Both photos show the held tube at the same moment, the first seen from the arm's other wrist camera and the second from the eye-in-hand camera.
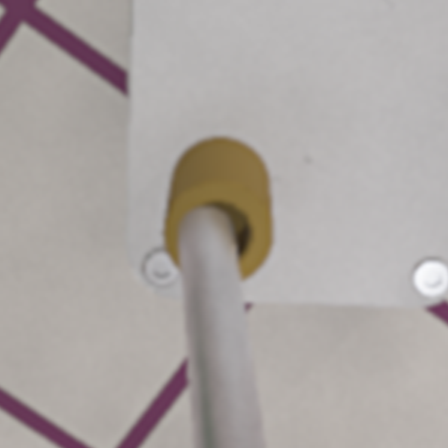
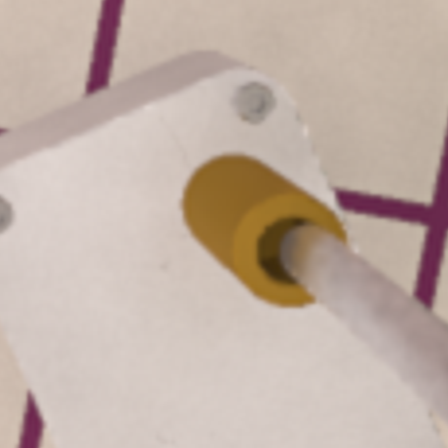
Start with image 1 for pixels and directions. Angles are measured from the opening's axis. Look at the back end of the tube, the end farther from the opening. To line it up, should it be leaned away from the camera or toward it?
Toward it

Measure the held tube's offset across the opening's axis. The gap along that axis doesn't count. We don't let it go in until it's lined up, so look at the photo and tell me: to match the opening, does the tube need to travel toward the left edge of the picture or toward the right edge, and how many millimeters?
Toward the right edge, 2 mm

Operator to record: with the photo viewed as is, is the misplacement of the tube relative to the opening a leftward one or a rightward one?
Leftward

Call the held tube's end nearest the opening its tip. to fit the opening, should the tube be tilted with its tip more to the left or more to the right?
right

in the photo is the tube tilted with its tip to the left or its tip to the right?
left
